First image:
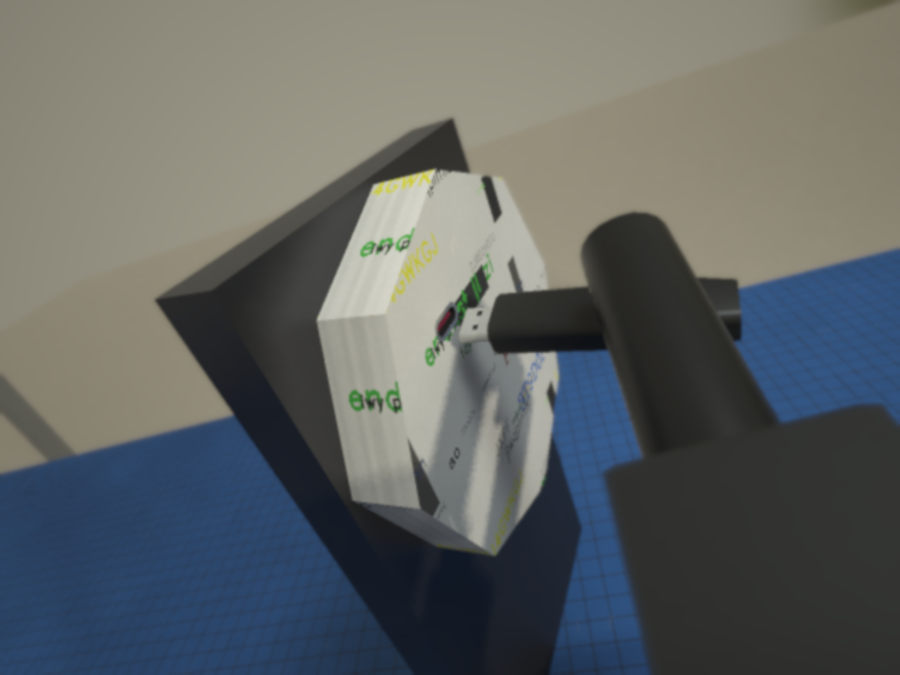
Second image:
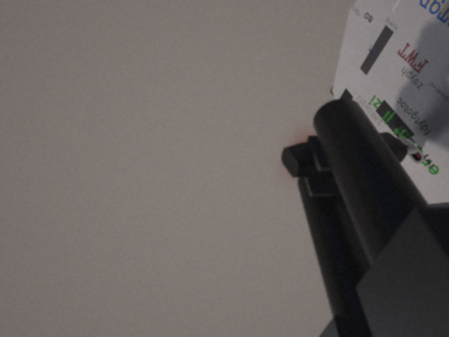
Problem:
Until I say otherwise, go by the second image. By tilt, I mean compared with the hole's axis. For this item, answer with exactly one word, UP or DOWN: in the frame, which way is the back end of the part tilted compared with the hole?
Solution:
UP

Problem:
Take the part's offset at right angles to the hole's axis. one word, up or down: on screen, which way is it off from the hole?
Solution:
up

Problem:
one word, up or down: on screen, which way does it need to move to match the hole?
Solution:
down

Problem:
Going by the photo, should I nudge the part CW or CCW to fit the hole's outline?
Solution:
Nudge it 13.8° CW.

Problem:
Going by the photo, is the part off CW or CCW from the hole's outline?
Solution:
It's off 13.8° CCW.

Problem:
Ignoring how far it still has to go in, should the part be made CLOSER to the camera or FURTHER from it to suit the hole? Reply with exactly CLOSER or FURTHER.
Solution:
FURTHER

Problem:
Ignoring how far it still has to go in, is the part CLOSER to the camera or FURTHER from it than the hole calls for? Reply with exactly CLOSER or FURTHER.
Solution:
CLOSER

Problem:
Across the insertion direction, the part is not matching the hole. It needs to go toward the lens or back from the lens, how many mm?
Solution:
Back from the lens, 1.2 mm.
